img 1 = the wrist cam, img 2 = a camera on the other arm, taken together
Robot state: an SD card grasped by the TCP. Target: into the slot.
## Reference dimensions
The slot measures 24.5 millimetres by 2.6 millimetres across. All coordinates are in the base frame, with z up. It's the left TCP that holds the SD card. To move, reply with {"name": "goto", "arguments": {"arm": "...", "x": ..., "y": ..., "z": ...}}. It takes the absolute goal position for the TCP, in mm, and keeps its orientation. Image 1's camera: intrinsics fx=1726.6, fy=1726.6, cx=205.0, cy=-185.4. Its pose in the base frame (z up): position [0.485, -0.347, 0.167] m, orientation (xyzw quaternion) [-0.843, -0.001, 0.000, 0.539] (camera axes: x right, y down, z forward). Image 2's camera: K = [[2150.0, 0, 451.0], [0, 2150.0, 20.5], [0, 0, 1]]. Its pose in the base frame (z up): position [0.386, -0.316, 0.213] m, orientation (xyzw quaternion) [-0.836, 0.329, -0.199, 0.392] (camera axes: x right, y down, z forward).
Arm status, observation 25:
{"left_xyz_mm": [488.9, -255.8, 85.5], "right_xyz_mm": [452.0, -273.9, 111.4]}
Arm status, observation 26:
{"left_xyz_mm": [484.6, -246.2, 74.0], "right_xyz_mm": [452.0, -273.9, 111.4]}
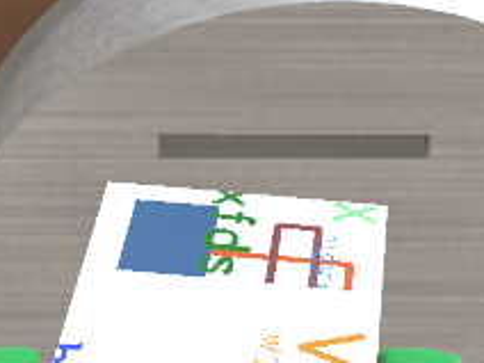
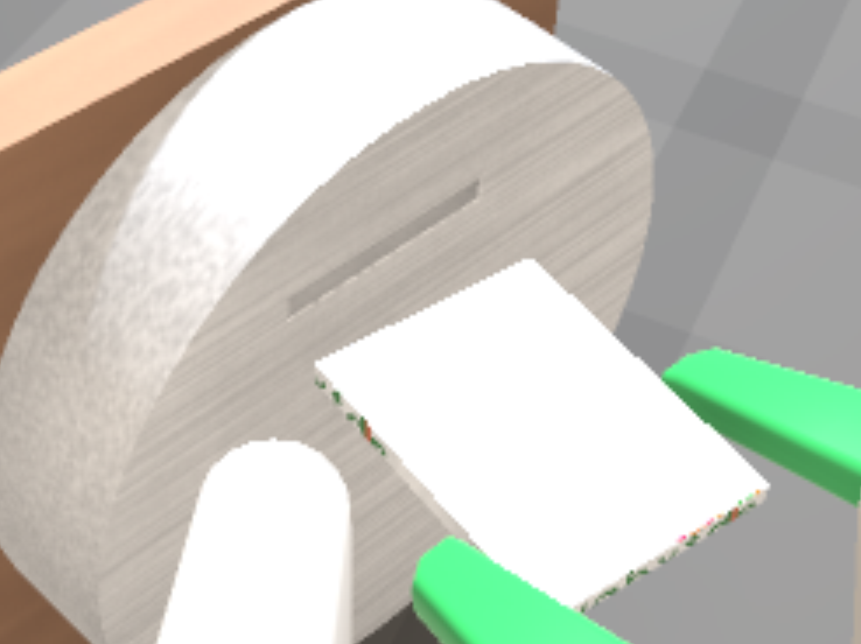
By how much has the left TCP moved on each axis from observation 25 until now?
[-4.3, 9.6, -11.5]
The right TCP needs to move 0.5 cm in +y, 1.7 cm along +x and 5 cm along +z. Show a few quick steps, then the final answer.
Now at [452.0, -273.9, 111.4]
Move by [17.0, 5.0, 50.0]
x: 452.0 + 17.0 = 469.0
y: -273.9 + 5.0 = -268.9
z: 111.4 + 50.0 = 161.4
So: {"name": "goto", "arguments": {"arm": "right", "x": 469.0, "y": -268.9, "z": 161.4}}
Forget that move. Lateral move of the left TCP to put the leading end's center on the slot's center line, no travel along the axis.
{"name": "goto", "arguments": {"arm": "left", "x": 489.1, "y": -246.2, "z": 72.9}}
